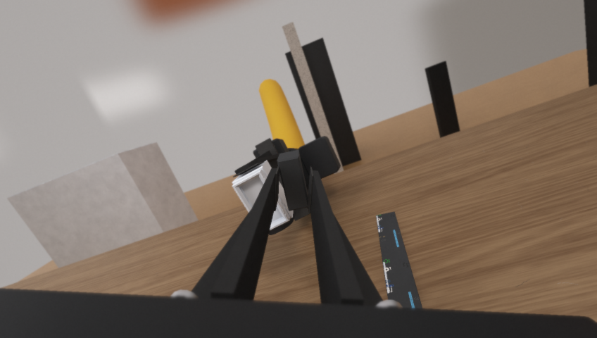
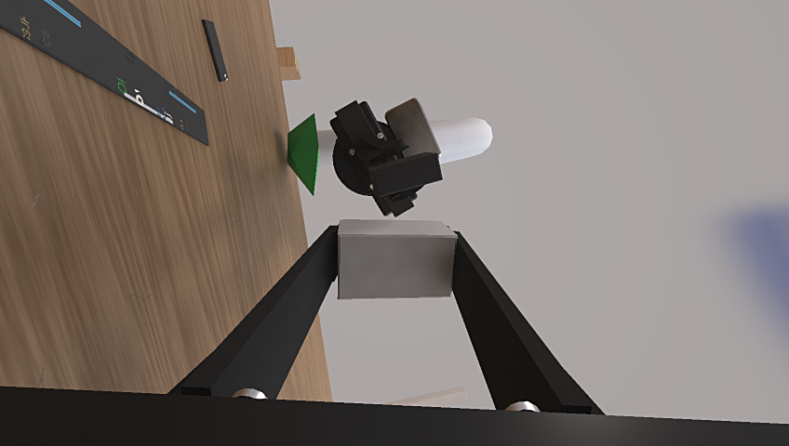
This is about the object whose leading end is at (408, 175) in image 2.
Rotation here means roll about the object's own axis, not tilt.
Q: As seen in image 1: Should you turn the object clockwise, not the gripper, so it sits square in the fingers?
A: yes
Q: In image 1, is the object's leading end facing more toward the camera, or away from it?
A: away
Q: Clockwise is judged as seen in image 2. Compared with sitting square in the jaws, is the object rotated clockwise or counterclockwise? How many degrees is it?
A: 15° clockwise
